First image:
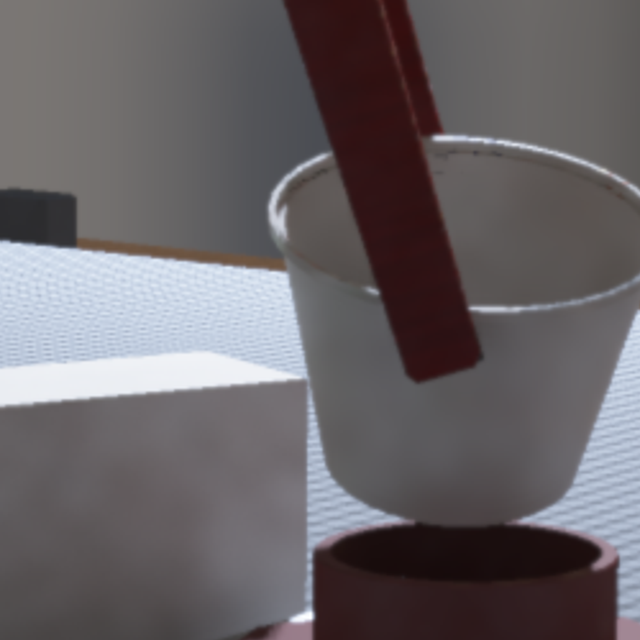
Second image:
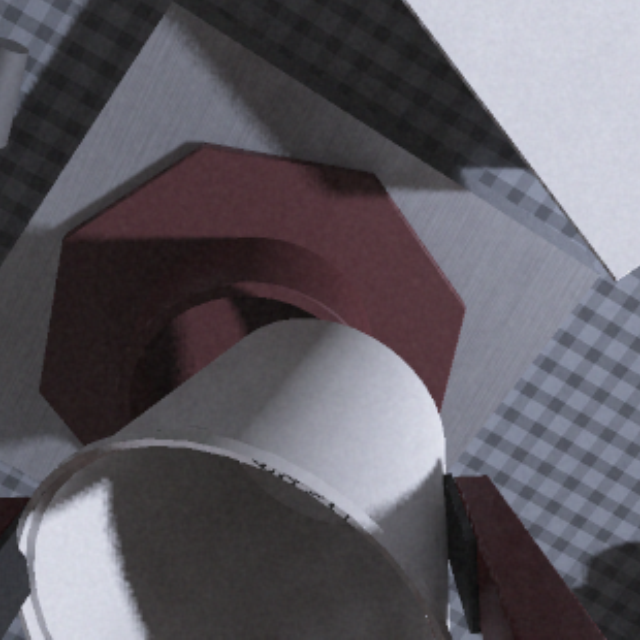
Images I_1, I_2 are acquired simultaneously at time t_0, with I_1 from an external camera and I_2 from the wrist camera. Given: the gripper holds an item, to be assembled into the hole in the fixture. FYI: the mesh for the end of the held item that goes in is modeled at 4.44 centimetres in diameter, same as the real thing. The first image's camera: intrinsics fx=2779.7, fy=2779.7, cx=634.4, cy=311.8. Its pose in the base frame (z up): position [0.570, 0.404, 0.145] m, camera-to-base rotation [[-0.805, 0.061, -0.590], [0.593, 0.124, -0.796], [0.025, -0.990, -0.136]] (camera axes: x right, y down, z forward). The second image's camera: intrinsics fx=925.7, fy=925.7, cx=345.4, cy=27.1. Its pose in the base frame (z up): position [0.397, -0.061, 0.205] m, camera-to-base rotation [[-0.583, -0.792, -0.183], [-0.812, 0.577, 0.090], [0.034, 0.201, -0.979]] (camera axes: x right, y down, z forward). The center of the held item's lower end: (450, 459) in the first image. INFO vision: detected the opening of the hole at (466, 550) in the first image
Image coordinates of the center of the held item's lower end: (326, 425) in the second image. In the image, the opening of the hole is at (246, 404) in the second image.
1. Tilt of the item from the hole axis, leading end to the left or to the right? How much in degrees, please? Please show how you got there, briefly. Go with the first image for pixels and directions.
Leading end at (450, 459)
30 mm back along its center line: (463, 308)
If it were straight, that would be at (453, 290)
The difference has a component of 10.1 px to the right
At about 5.8 px/mm, that's 10.1 / 5.8 = 1.7 mm
Its tail end leans asin(1.7 / 30) = 3° that way, so its leading end points to the left
Answer: left, 3°

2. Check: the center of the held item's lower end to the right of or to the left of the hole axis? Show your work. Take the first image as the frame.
Leading end at (450, 459), hole at (466, 550)
Gap along the axis ≈ 12.6 mm
Pushed straight in, it lands at (449, 530)
Its miss has a component of 17.3 px to the left
Scale that way ≈ 5.77 px/mm
Offset = 17.3 / 5.77 = 3.0 mm
Answer: left

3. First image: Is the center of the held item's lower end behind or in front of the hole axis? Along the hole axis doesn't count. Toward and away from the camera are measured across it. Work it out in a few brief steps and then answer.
The first image: leading end at (450, 459), hole at (466, 550)
The second image: leading end at (326, 425), hole at (246, 404)
Let g be the gap along the axis, d the offset away from the first image's camera, and s the offset to the right in the first image
s ≈ -3.0 mm
In the first image it looks 15.8 mm out along the axis: 0.98 g + 0.22 d = 15.8
In the second image it looks 15.1 mm across the axis (right is positive): 0.99 d + 0.17 s = 15.1
Solving: g = 12.6 mm, d = 15.8 mm
Answer: behind

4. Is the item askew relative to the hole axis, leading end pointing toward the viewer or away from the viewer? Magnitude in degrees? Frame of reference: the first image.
away, 19°
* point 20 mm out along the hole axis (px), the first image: (468, 435)
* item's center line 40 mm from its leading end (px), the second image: (240, 605)
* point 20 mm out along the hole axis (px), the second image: (239, 471)
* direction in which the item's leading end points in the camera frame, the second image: [0.29, -0.26, 0.92]
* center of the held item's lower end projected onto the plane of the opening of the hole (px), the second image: (325, 385)

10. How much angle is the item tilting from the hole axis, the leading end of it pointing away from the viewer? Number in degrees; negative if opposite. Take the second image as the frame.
-6

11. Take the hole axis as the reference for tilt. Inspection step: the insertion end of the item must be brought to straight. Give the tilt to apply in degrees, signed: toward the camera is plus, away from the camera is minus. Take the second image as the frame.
-6°
